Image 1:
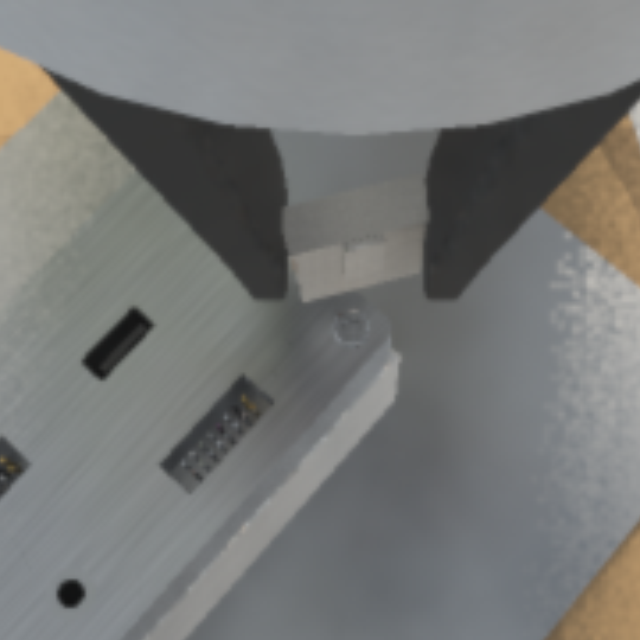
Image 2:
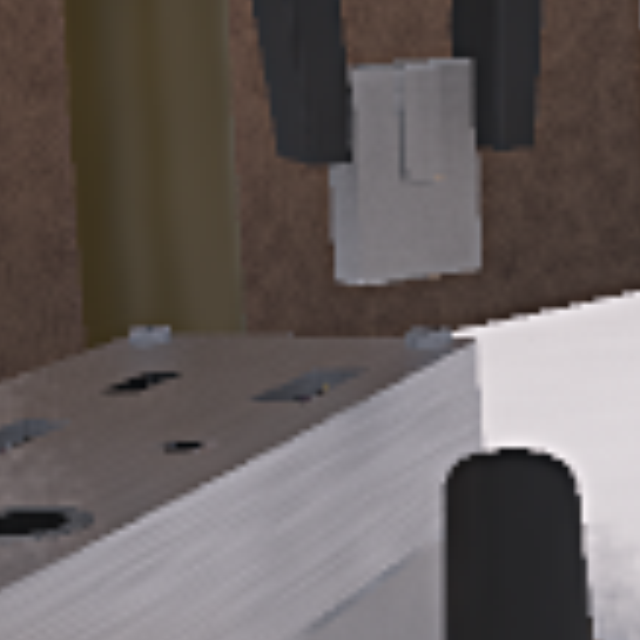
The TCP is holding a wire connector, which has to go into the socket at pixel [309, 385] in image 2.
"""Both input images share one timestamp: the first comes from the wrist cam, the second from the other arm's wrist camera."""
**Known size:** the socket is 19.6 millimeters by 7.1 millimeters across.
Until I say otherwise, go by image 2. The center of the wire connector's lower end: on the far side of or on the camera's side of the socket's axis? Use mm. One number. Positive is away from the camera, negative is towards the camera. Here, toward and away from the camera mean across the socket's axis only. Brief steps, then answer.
Leading end at x=409, y=275, socket at x=309, y=385
Gap along the axis ≈ 8.0 mm
Pushed straight in, it lands at x=413, y=335
Its miss has a component of 43.1 px away from the camera
Scale that way ≈ 1.42 px/mm
Offset = 43.1 / 1.42 = 30.4 mm
Final answer: 30.4
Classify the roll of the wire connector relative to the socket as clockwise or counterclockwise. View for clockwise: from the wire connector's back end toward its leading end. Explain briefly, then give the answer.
Across its leading end, its midline runs from x=349, y=284 to x=467, y=266
Matched to the socket, that would run from x=382, y=287 to x=435, y=264
So it's rolled about 34° clockwise
Final answer: Clockwise
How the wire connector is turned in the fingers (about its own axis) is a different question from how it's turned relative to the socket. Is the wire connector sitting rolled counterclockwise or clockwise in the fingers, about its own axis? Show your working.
Across its leading end, its midline runs from x=349, y=284 to x=467, y=266
Square in the fingers, that would run from x=340, y=282 to x=476, y=268
So it's rolled about 15° counterclockwise
Final answer: Counterclockwise
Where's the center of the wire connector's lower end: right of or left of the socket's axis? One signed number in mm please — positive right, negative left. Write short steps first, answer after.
Leading end at x=409, y=275, socket at x=309, y=385
Gap along the axis ≈ 8.0 mm
Pushed straight in, it lands at x=413, y=335
Its miss has a component of 107.2 px right
Scale that way ≈ 8.02 px/mm
Offset = 107.2 / 8.02 = 13.4 mm
Final answer: 13.4
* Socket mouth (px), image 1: x=217, y=433
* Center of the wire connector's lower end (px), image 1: x=356, y=269
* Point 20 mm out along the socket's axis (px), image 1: x=200, y=412
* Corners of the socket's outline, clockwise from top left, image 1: x=242, y=373, x=275, y=401, x=190, y=495, x=158, y=465
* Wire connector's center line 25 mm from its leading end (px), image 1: x=356, y=221
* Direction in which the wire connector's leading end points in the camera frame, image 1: [0.00, 0.28, 0.96]
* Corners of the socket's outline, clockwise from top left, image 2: x=246, y=401, x=315, y=369, x=368, y=369, x=302, y=402
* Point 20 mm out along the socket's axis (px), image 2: x=297, y=219
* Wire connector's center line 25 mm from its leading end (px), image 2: x=400, y=87
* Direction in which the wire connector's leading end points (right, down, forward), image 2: [0.05, 1.00, 0.03]
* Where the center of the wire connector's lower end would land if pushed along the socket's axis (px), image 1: x=356, y=282
